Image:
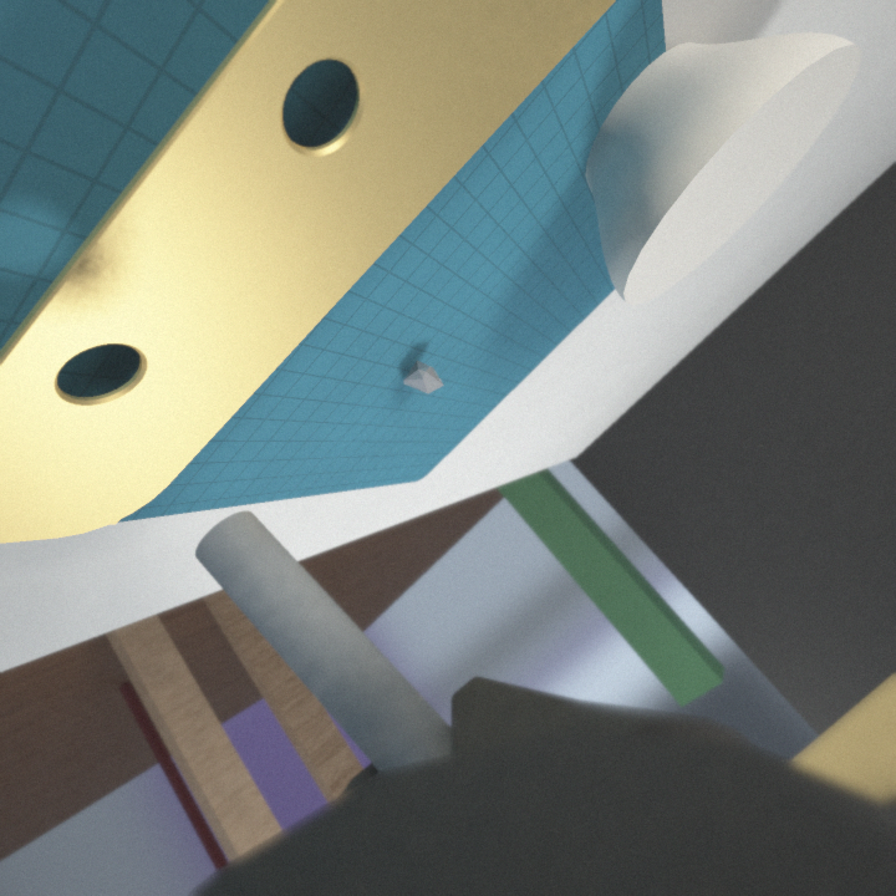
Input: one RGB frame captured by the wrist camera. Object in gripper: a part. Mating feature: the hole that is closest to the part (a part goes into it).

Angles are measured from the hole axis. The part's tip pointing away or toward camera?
away
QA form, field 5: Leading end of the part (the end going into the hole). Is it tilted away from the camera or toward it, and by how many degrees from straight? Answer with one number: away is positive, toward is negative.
3°
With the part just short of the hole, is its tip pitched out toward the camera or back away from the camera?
Back away from the camera
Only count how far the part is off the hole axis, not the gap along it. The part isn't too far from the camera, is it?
Yes, it is.
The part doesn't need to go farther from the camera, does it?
No, it doesn't.
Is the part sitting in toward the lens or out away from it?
out
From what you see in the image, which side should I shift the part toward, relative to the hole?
The left
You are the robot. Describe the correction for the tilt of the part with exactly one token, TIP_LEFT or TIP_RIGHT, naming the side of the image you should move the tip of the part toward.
TIP_RIGHT
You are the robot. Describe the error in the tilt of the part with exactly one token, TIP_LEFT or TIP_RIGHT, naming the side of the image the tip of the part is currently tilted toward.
TIP_LEFT
